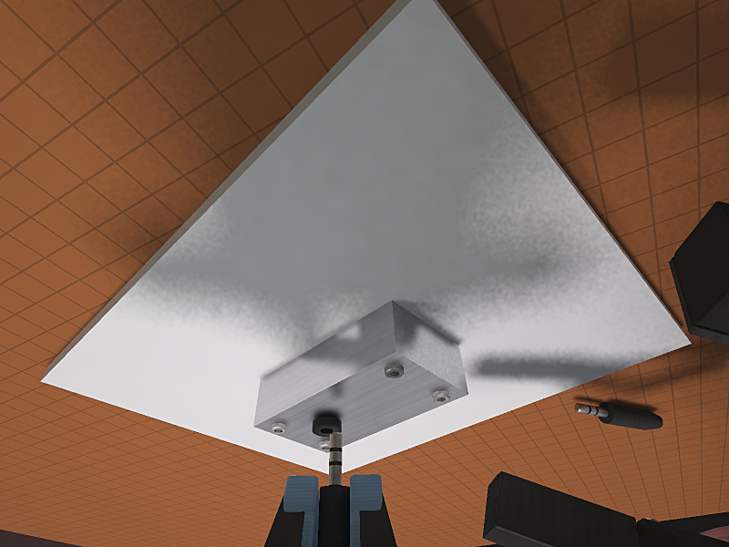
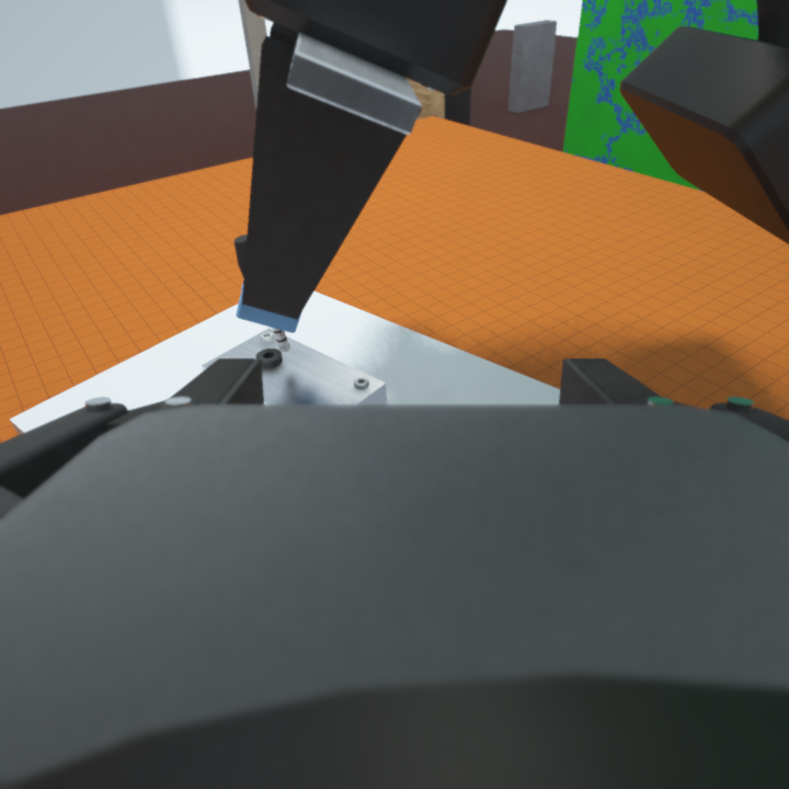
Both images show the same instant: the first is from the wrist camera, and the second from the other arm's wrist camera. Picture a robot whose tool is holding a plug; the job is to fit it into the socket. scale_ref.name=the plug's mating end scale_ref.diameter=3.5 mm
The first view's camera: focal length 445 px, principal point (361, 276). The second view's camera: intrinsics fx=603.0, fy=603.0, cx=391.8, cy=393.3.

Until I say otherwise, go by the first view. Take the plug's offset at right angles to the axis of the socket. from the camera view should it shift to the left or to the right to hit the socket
to the left

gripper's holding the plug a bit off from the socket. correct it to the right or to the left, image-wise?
to the left

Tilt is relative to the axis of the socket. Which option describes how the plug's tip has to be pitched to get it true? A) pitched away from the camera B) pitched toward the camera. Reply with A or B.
A

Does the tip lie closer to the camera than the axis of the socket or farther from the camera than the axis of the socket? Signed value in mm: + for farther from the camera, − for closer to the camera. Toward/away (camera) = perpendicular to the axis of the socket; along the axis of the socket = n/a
-7
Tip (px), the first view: (336, 433)
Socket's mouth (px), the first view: (326, 430)
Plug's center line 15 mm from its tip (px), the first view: (335, 491)
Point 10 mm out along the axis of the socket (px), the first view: (325, 465)
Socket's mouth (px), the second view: (268, 355)
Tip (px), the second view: (286, 349)
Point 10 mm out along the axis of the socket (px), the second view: (263, 330)
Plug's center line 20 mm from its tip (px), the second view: (265, 298)
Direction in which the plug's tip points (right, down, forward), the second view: [0.21, 0.77, 0.61]
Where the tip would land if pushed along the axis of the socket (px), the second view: (287, 358)
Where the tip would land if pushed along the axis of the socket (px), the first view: (336, 421)
